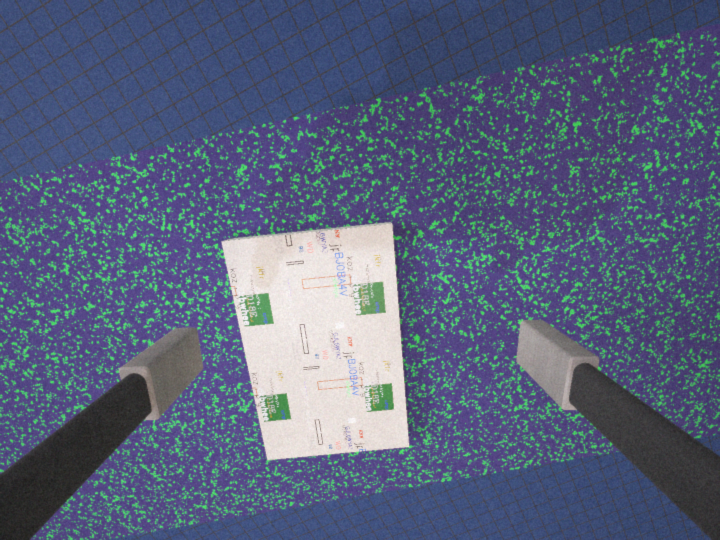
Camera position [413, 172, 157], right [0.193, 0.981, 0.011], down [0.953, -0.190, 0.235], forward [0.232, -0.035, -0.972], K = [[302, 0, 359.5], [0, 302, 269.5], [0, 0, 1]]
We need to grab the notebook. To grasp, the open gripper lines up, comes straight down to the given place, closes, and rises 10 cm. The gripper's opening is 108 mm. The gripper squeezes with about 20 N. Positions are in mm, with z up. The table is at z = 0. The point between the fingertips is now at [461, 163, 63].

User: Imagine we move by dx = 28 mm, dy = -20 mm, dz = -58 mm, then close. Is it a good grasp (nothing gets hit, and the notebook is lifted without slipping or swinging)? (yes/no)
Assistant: yes

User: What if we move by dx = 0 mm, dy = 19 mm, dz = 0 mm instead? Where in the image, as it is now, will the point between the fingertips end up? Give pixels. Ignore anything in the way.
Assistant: [414, 334]

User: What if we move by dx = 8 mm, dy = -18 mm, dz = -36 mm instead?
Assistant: [324, 330]
